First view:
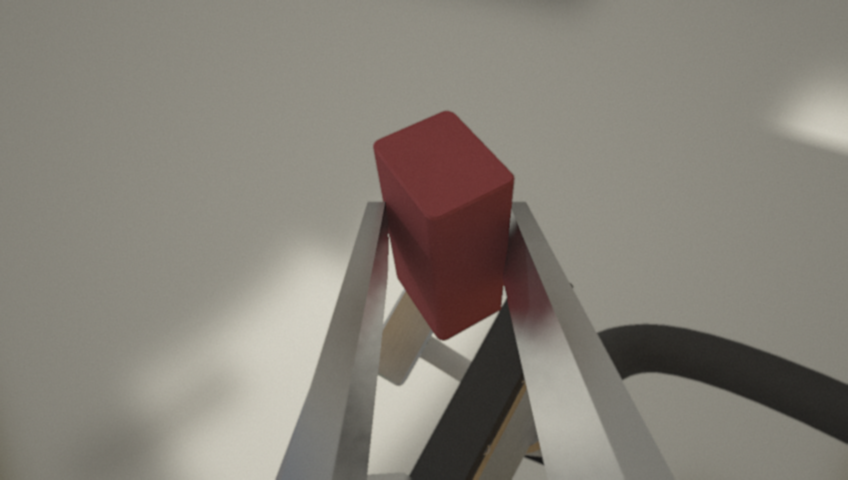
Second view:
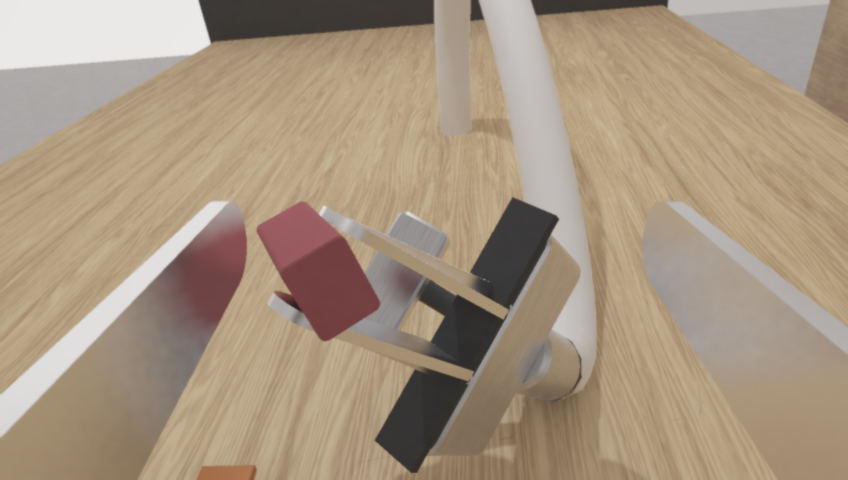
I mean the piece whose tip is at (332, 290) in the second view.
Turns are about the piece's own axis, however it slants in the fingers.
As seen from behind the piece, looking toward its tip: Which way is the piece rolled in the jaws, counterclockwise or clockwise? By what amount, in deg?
counterclockwise, 30°
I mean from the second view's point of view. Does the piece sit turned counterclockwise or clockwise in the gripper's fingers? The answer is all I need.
clockwise
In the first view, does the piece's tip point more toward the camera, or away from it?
away
